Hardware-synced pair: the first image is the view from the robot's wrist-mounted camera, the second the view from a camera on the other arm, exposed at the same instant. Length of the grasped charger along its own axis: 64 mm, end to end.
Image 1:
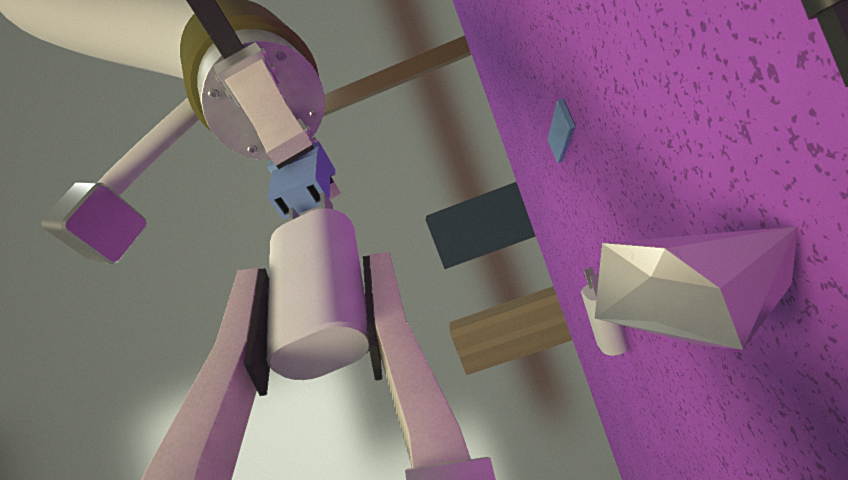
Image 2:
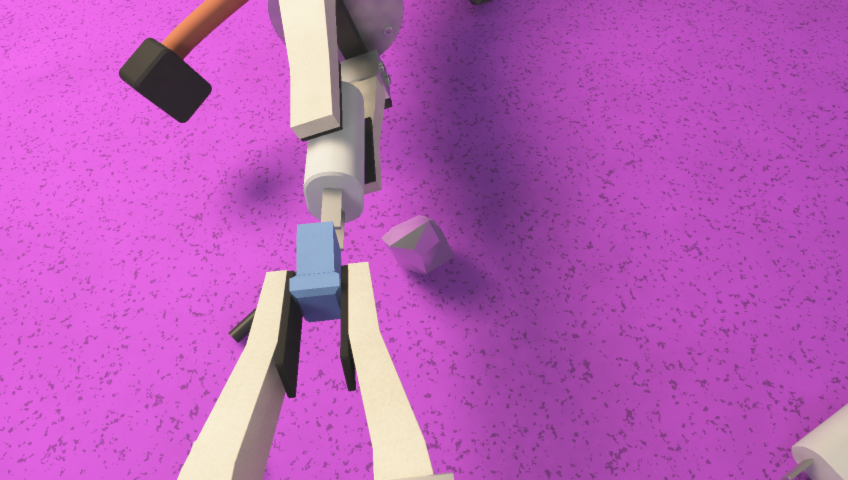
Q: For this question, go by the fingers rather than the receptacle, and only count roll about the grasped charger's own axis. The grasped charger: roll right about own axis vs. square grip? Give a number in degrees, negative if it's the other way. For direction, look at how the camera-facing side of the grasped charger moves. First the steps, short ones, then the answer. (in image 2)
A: Across its tip, its midline runs from (322, 240) to (342, 240)
Square in the fingers, that would run from (323, 242) to (341, 238)
So it's rolled about 21° right
Answer: +21
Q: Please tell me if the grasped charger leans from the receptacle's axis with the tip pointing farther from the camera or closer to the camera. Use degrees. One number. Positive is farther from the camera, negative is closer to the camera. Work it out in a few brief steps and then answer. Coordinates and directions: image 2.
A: Tip at (332, 240)
50 mm back along its center line: (338, 132)
If it were straight, that would be at (328, 128)
The difference has a component of 4.4 px farther from the camera
At about 1.85 px/mm, that's 4.4 / 1.85 = 2.4 mm
Its rear end leans asin(2.4 / 50) = 3° that way, so its tip points closer to the camera
Answer: -3
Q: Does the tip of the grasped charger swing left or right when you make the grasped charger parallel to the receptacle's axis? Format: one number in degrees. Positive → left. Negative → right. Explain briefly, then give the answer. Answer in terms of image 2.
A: Tip at (332, 240)
50 mm back along its center line: (338, 132)
If it were straight, that would be at (328, 128)
The difference has a component of 9.2 px right
At about 2.64 px/mm, that's 9.2 / 2.64 = 3.5 mm
Its rear end leans asin(3.5 / 50) = 4° that way, so its tip points left
Answer: -4
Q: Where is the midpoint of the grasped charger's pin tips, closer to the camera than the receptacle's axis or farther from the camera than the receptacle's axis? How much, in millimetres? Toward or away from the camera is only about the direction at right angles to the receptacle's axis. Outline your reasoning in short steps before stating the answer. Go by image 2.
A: Image 2: tip at (332, 240), receptacle at (320, 238)
Image 1: tip at (310, 205), receptacle at (298, 199)
Let g be the gap along the axis, d the offset away from image 2's camera, and s the offset to the right in image 2
s ≈ 4.0 mm
In image 2 it looks -0.6 mm out along the axis: 0.85 g - 0.52 d + 0.01 s = -0.6
In image 1 it looks 4.4 mm across the axis (right is positive): 0.74 d + 0.67 s = 4.4
Solving: g = 0.7 mm, d = 2.3 mm
Answer: 2.3 mm farther
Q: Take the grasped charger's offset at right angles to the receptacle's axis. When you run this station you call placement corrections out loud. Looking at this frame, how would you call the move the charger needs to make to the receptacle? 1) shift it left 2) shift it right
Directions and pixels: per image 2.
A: 1
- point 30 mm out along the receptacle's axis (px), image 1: (292, 256)
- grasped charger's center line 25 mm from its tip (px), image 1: (313, 253)
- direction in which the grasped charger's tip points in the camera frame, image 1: [-0.18, -0.67, 0.72]
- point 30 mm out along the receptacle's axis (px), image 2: (318, 166)
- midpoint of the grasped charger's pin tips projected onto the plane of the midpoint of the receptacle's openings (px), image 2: (332, 242)
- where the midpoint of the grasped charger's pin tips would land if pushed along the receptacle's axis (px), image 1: (310, 204)
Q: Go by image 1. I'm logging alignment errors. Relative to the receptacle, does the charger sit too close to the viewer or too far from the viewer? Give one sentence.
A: It sits too far from the viewer.
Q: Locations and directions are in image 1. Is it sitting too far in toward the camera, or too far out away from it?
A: Too far out away from it
